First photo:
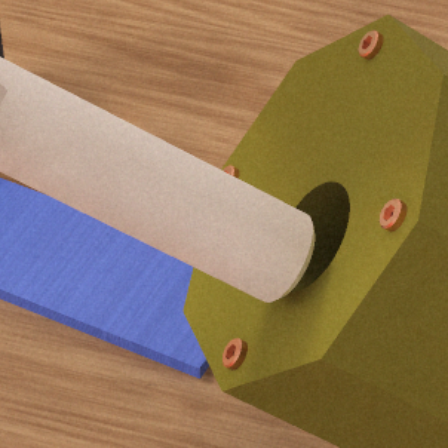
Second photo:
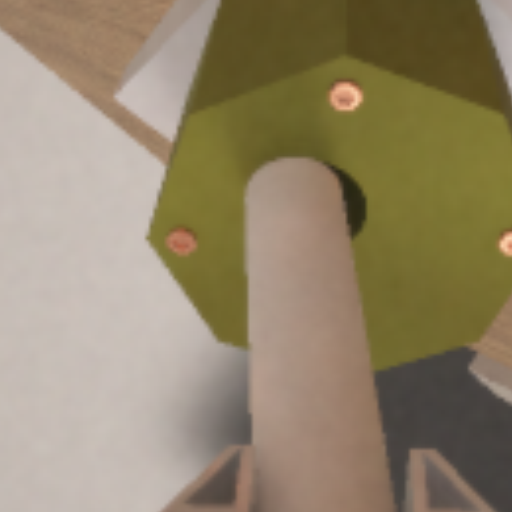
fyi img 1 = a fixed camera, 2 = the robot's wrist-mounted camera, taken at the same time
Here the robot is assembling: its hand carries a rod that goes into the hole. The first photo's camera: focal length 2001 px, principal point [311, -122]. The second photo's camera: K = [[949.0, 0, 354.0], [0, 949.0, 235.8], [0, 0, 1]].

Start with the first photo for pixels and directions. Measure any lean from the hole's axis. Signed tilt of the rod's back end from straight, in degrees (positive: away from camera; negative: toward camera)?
+6.3°
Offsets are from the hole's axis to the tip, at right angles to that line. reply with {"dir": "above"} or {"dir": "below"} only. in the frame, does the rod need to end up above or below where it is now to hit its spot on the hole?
{"dir": "above"}
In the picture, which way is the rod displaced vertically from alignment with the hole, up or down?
Down
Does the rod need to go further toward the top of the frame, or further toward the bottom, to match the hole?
Further toward the top
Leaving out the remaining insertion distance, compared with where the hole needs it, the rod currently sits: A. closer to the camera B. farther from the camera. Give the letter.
A
